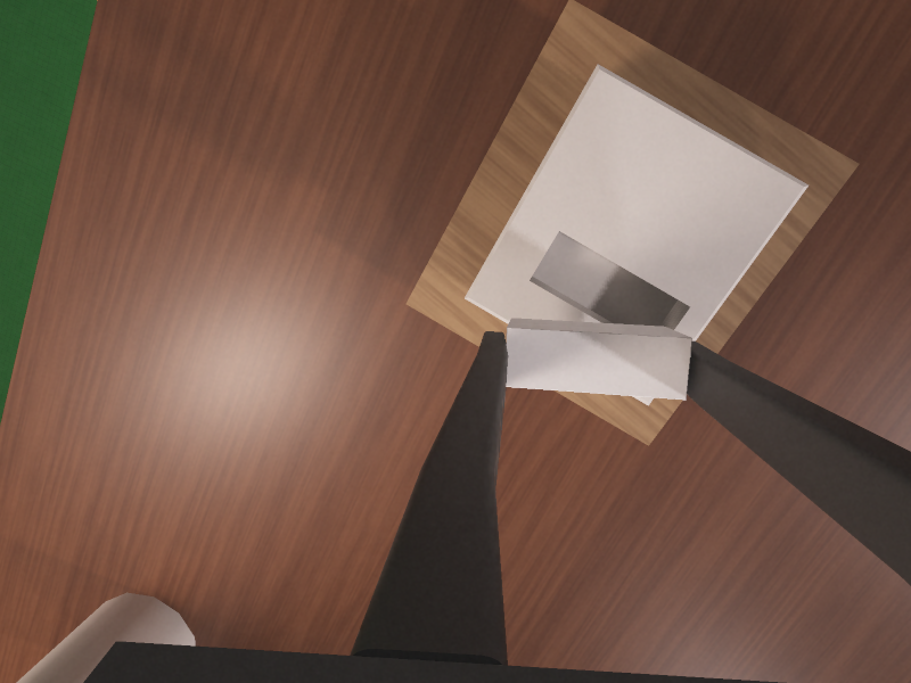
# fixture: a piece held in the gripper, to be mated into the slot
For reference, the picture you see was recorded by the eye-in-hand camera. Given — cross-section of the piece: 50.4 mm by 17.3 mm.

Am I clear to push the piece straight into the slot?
Not yet. Swing the piece's back end 6.4° toward the bottom of the picture, pivoting on its leading end. Roll it 27.6° clockwise, as seen from its back end. Move the piece 8.7 mm to the right and 15.9 mm toward the top of the picture. Then slide it straight in.
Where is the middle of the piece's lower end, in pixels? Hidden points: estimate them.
(584, 347)
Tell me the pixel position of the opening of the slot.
(608, 293)
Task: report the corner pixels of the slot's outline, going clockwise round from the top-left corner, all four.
(559, 230), (690, 307), (656, 354), (529, 280)
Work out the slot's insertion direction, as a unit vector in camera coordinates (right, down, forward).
[0.15, -0.24, 0.96]
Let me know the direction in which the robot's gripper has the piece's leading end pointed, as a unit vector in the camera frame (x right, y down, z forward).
[0.14, -0.13, 0.98]
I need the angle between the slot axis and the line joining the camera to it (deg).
11.0
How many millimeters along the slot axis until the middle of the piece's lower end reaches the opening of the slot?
Unclear when looking along the axis: probably 0 to 21 mm. A side view would settle it.
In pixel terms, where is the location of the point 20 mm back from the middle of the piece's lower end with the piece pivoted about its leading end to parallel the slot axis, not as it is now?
(589, 363)
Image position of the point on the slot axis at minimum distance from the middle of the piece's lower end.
(614, 301)
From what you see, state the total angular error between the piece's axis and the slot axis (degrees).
6.4
